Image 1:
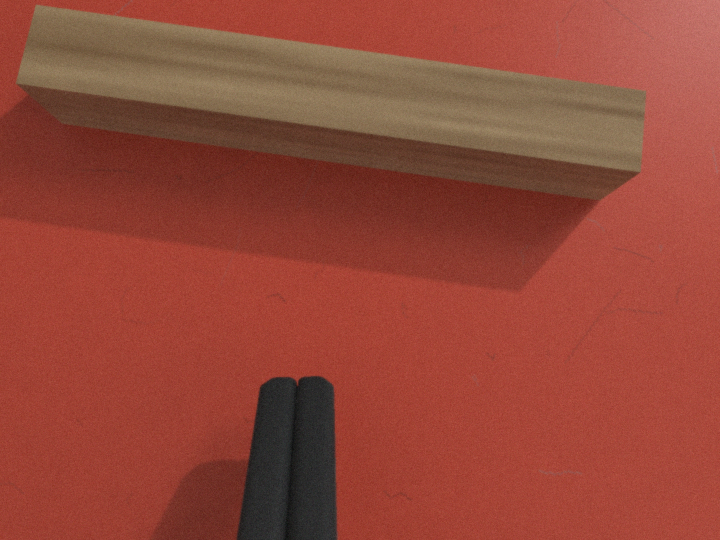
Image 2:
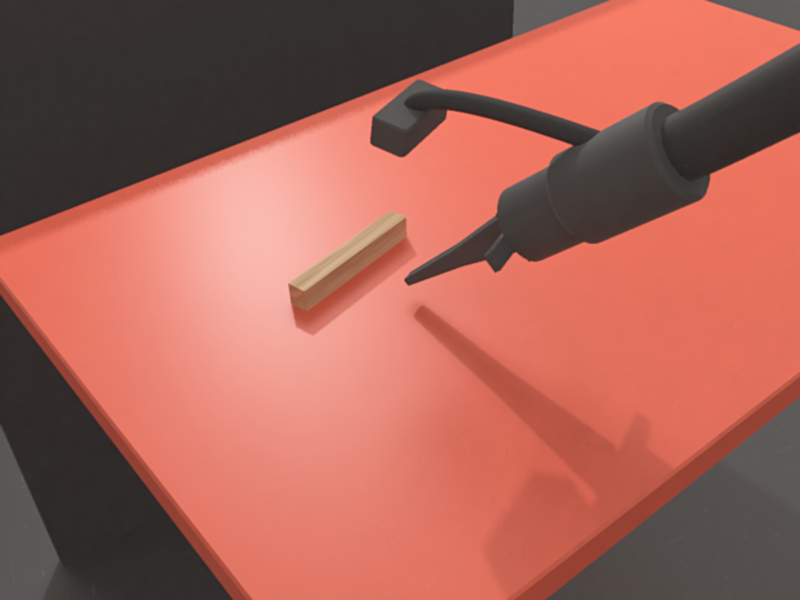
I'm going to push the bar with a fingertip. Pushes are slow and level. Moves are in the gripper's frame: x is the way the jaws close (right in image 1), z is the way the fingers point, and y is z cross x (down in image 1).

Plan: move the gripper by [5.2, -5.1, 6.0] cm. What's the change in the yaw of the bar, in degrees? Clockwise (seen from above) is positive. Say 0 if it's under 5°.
-29

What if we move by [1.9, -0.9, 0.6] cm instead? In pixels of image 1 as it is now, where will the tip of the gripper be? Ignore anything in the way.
[397, 331]

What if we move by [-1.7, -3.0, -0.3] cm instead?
[176, 278]

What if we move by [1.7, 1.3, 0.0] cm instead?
[382, 425]

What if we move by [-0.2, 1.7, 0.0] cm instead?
[294, 439]

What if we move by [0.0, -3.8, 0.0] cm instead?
[280, 224]
